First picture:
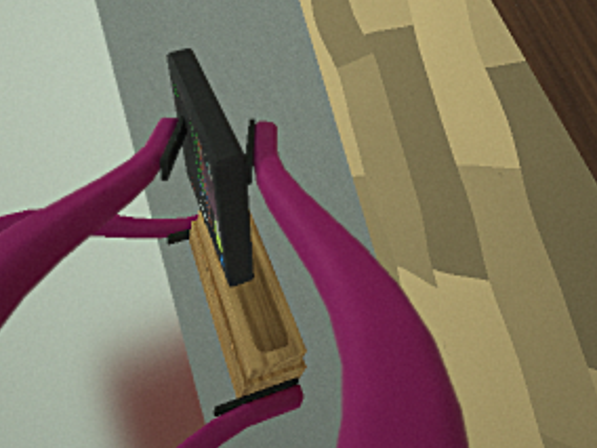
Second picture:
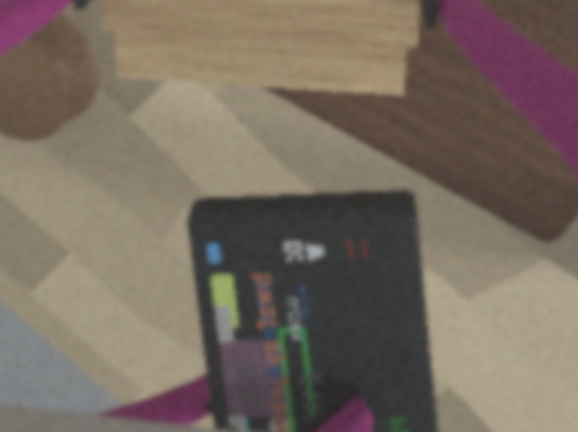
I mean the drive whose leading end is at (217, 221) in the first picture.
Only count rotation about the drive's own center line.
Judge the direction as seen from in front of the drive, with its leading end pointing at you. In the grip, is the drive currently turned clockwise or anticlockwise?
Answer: clockwise
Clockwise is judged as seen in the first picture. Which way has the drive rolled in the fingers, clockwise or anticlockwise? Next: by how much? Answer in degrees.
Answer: anticlockwise, 24 degrees
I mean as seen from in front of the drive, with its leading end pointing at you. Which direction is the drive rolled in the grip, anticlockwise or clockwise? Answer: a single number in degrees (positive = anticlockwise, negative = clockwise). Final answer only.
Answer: -24
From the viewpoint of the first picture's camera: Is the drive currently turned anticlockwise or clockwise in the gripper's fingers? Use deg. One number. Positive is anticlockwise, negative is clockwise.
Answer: 24
